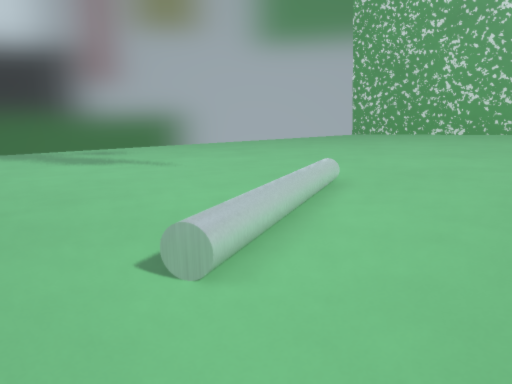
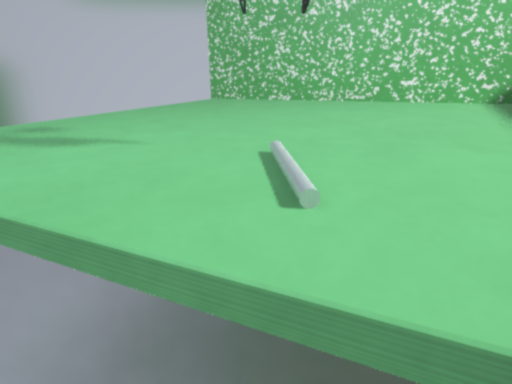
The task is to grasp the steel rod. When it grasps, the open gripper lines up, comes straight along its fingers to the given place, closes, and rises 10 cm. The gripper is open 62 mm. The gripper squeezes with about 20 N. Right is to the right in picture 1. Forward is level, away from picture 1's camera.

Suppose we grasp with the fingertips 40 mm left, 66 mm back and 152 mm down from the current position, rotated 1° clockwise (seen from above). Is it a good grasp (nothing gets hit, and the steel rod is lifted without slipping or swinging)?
Yes
